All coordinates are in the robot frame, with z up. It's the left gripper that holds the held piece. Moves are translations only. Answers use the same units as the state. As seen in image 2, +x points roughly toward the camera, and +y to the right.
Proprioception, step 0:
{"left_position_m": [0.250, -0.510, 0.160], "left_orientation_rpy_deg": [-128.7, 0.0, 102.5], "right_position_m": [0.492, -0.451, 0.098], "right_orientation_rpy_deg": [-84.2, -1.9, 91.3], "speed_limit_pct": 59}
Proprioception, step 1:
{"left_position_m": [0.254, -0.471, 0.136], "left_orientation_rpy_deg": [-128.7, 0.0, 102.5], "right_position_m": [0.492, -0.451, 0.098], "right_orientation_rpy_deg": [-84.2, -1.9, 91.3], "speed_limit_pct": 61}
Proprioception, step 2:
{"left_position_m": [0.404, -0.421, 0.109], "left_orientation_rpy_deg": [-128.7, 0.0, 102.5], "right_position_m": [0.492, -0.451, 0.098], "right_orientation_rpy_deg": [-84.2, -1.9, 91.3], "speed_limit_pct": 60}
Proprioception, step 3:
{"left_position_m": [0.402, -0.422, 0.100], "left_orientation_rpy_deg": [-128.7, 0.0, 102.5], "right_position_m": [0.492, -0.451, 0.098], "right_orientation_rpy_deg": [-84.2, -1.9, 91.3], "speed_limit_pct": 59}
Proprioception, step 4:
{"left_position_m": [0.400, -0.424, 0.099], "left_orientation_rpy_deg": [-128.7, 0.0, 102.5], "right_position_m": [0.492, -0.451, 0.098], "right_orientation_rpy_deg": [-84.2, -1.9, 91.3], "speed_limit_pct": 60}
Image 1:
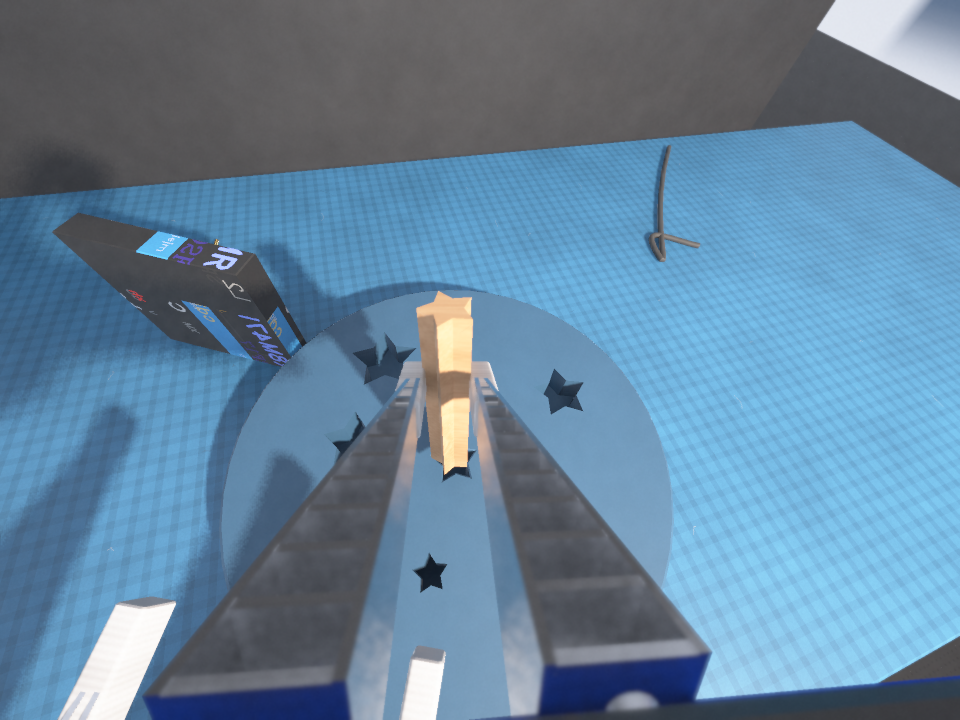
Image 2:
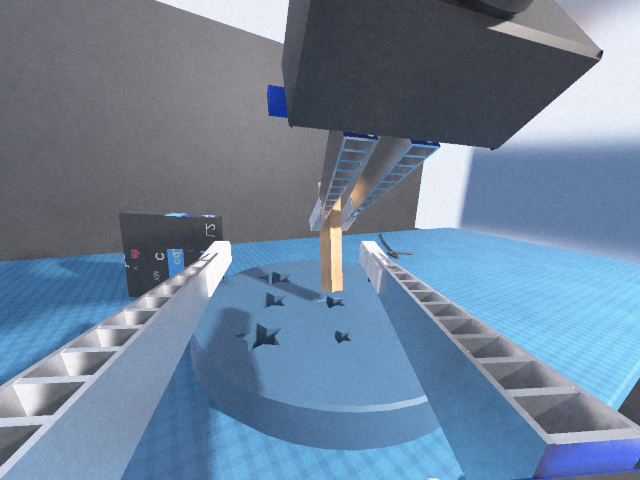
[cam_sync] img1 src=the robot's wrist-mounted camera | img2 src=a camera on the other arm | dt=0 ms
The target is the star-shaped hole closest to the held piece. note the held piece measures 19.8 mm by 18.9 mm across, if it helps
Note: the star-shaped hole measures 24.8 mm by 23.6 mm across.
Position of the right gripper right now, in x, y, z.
[0.492, -0.451, 0.098]
